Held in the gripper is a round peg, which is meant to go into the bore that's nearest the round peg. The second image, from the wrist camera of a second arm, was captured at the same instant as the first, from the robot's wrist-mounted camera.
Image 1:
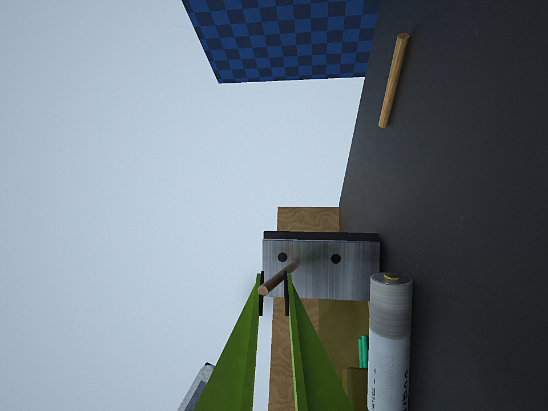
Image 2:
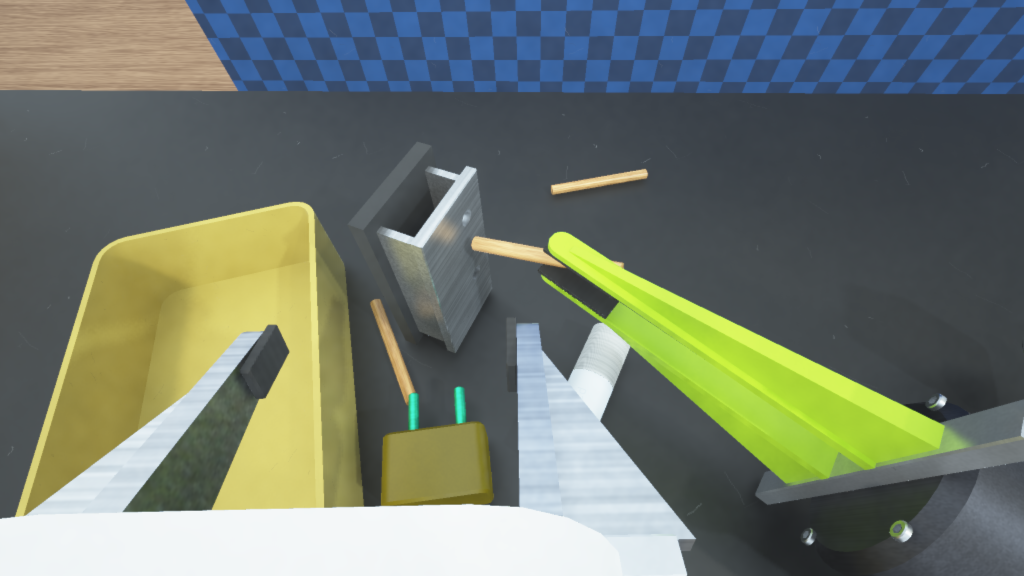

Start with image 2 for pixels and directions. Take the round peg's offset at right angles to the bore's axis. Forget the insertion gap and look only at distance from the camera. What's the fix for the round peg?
Move it toward the camera.

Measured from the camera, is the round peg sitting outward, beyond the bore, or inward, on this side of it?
Outward

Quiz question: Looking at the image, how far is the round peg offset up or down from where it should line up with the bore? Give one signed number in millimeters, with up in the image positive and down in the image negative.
-8 mm

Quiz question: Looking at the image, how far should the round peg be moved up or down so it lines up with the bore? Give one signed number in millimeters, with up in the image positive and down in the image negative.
+8 mm

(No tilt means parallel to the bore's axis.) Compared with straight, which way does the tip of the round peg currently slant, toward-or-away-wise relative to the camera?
Away from the camera

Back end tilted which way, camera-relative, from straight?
Toward the camera.

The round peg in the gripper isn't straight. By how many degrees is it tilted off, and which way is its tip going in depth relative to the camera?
9.5°, tip away from the camera

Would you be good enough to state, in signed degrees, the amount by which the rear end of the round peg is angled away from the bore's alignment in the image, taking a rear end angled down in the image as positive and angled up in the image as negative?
-7.1°

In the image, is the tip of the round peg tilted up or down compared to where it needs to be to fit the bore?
down
